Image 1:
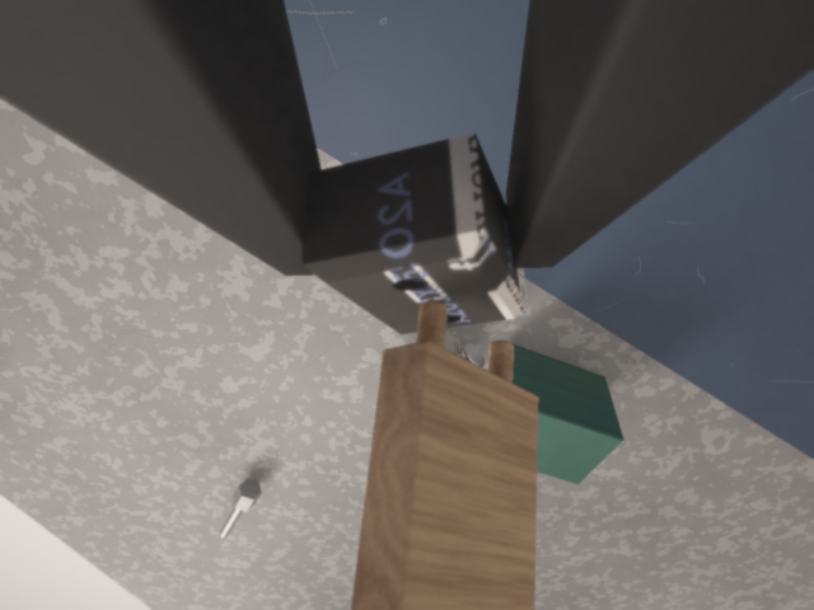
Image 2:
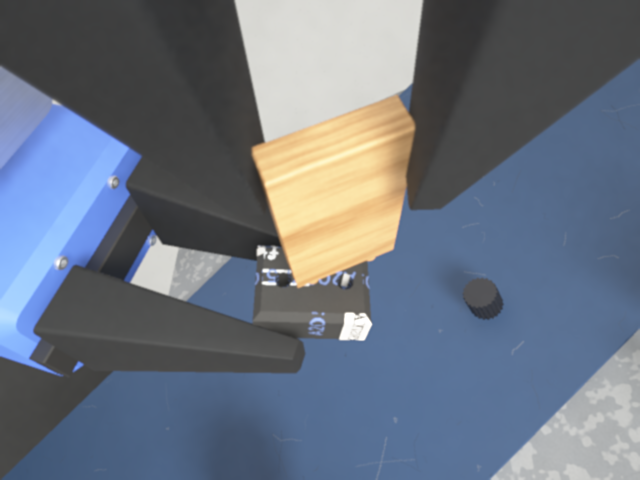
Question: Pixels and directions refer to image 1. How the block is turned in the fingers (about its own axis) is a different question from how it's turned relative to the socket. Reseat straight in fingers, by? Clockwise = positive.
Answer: +22°

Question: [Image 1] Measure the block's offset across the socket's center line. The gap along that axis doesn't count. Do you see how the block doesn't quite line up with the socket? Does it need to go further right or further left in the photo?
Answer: It needs to go further left.

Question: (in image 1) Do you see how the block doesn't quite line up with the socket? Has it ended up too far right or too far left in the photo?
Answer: It's ended up too far right.

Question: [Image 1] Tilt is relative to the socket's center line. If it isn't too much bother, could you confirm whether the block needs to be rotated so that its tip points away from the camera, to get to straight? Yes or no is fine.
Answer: No

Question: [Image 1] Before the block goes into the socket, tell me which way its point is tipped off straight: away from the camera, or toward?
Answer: Away

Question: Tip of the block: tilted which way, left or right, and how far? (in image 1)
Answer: 8° to the right

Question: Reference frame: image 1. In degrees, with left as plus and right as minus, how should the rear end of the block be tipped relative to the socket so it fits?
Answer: -8°

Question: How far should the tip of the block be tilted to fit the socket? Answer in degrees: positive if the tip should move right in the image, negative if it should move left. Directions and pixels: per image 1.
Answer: -8°

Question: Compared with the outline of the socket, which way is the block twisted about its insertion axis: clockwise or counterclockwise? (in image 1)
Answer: It's twisted counterclockwise.

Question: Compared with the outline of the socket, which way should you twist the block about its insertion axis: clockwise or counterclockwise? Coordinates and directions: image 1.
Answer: Twist it clockwise.

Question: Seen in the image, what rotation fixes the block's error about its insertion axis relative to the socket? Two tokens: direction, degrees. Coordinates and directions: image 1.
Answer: clockwise 22

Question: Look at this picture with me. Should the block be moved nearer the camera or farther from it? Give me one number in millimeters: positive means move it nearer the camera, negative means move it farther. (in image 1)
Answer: +7.2 mm
